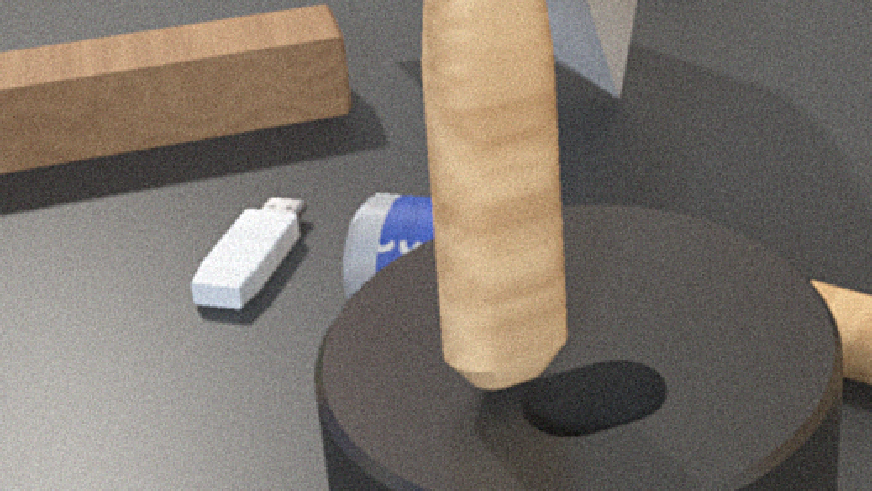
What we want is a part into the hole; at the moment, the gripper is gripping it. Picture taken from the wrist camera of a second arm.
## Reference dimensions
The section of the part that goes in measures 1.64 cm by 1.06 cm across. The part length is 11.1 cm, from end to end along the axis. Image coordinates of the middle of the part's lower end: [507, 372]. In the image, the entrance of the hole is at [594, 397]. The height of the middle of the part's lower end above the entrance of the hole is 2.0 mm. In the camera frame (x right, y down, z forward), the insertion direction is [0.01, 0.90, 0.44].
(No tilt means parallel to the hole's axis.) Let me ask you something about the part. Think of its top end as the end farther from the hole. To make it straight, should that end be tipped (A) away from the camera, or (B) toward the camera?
B
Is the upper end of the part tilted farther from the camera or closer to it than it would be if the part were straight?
farther
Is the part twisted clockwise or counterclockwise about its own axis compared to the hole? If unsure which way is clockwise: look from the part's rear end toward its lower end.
counterclockwise
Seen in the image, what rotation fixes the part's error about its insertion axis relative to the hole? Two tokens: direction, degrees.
clockwise 11.4
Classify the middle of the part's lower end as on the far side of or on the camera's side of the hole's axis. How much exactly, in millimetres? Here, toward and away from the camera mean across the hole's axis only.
3.8 mm to the far side
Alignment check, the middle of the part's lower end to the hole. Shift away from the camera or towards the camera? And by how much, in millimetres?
3.8 mm towards
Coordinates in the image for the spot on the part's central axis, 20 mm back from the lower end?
[498, 229]
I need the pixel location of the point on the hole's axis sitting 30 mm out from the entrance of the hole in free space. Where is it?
[586, 194]
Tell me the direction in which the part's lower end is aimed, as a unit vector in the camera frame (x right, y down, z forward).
[0.02, 0.95, 0.31]
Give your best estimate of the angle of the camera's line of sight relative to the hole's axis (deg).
52.0
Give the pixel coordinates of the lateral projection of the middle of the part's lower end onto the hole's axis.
[594, 384]
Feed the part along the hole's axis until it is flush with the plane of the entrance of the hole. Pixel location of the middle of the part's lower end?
[508, 385]
